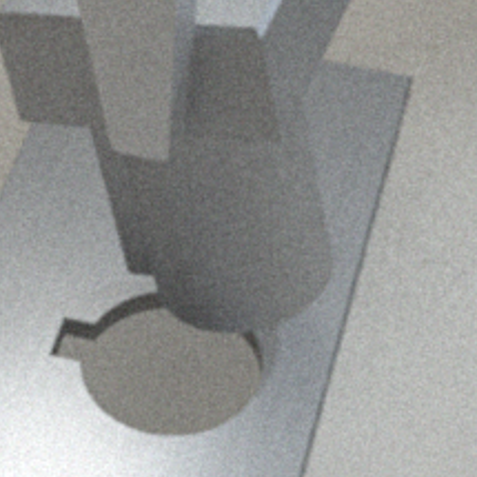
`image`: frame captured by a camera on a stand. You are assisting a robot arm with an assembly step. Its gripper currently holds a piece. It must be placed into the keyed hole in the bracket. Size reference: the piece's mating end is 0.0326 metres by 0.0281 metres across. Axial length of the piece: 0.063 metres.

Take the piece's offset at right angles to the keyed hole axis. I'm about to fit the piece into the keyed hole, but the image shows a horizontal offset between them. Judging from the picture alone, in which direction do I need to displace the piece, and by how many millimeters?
Left, 11.1 mm.
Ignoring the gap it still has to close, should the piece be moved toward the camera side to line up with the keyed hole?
Yes
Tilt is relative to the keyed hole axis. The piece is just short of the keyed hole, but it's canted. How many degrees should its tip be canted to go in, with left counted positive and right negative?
+11°
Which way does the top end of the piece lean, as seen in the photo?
Left
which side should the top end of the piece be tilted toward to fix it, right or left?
right
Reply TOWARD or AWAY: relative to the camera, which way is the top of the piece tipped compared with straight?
AWAY
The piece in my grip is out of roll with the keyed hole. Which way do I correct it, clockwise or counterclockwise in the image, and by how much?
Counterclockwise, by 4°.
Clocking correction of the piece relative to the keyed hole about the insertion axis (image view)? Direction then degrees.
CCW 4 deg
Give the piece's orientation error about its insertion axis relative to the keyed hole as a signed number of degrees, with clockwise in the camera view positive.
4°
